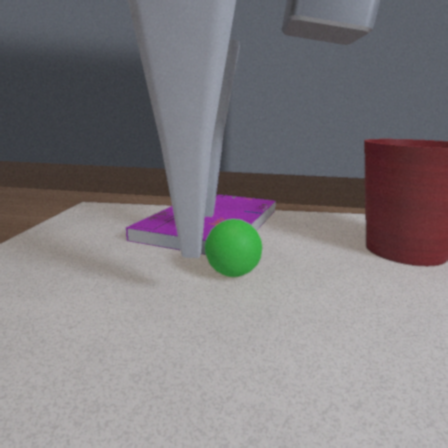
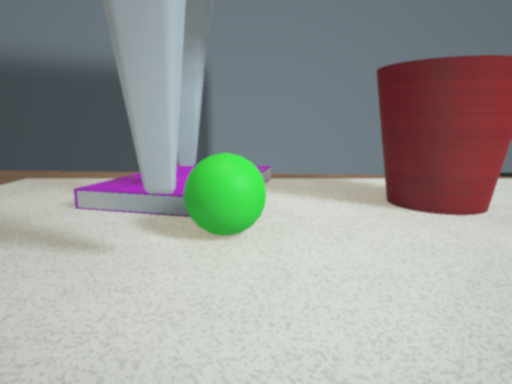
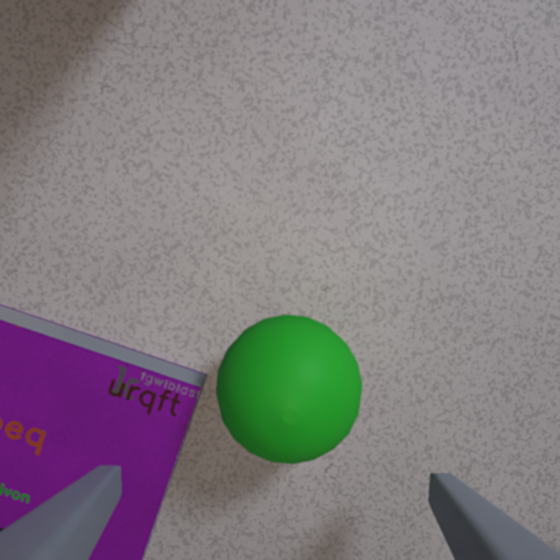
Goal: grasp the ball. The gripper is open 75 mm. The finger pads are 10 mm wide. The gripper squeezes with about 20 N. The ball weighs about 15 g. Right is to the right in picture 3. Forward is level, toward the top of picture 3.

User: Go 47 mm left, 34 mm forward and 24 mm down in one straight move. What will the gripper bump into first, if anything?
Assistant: The ball
